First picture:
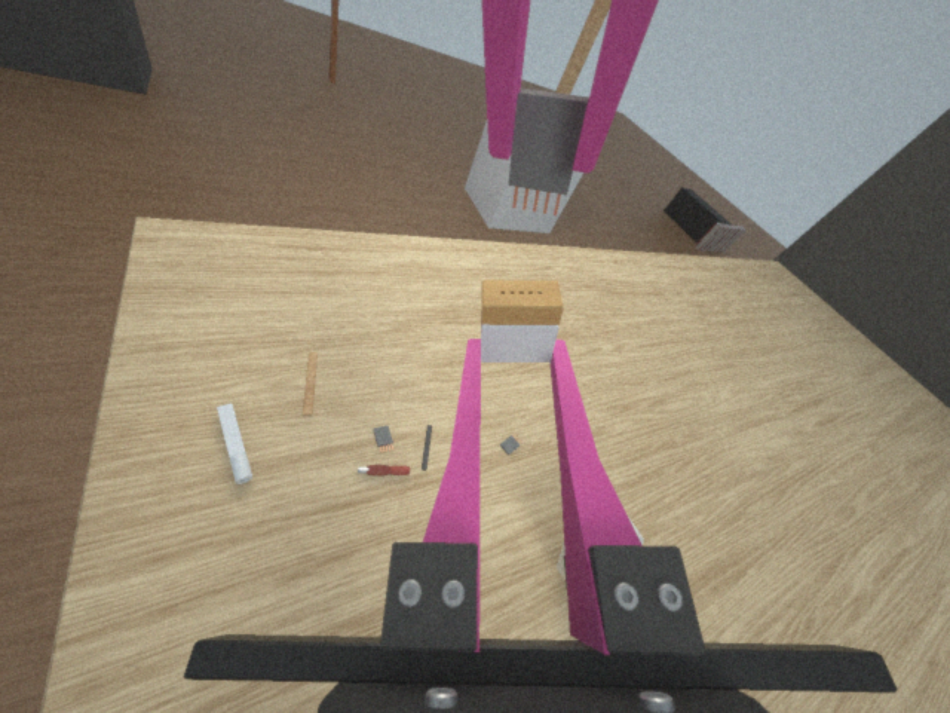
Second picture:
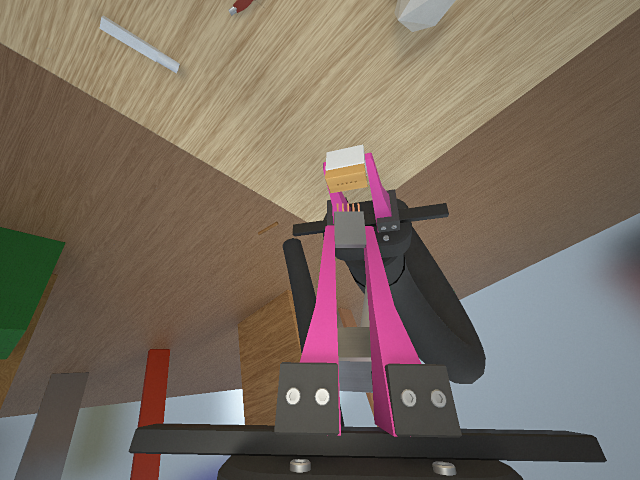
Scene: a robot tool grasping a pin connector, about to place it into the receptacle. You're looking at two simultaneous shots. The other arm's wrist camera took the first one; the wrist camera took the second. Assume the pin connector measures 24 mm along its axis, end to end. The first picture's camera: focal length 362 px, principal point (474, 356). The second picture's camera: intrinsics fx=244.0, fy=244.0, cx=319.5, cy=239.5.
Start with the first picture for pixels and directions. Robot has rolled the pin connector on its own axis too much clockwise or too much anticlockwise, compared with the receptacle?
clockwise

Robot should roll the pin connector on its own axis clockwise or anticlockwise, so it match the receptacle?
anticlockwise

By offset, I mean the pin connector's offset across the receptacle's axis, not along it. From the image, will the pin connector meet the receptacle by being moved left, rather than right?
Yes

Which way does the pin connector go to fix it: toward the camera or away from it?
Toward the camera, 6 mm.

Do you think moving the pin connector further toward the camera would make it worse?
No

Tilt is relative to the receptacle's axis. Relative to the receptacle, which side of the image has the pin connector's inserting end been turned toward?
Left
